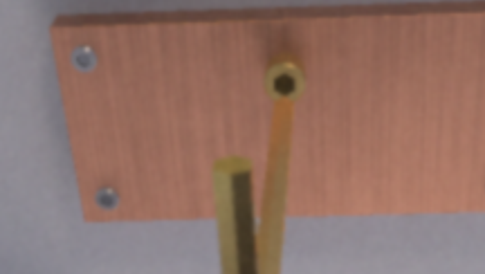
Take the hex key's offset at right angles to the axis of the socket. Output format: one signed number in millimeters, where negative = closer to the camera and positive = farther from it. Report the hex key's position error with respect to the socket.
1.0

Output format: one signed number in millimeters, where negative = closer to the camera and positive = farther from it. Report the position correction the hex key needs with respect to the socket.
-1.0

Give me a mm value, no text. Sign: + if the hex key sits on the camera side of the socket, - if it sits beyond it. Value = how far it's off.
-1.0
